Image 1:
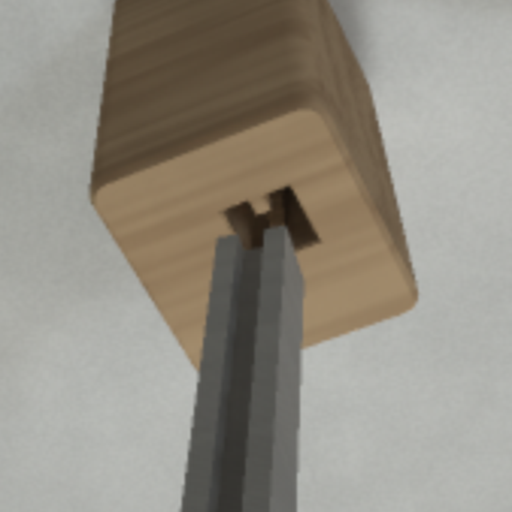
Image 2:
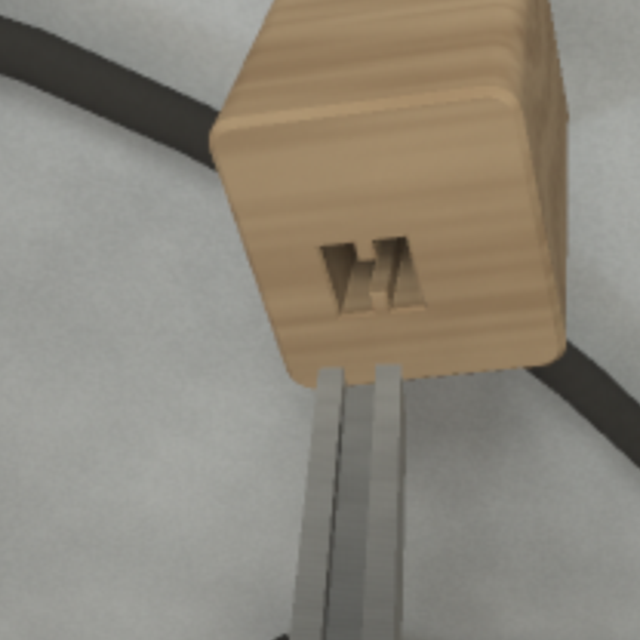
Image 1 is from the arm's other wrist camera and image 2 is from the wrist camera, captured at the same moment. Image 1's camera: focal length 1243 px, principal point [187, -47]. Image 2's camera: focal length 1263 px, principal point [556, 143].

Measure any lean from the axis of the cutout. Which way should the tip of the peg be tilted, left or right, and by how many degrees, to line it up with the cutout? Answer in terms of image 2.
Right, 6 degrees
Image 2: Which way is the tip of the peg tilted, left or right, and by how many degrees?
Left, 6 degrees
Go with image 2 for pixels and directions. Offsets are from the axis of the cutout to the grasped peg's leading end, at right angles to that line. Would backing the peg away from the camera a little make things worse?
Yes
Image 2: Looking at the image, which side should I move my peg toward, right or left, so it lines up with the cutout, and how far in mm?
Left, 1.4 mm
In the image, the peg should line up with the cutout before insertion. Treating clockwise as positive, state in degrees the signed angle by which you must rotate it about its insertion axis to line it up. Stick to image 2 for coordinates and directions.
-8°
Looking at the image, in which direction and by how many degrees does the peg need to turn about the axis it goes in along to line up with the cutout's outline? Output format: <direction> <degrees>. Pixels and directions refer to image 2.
counterclockwise 8
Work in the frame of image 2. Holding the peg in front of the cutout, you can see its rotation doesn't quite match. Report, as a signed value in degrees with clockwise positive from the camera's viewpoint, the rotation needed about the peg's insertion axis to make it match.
-8 degrees
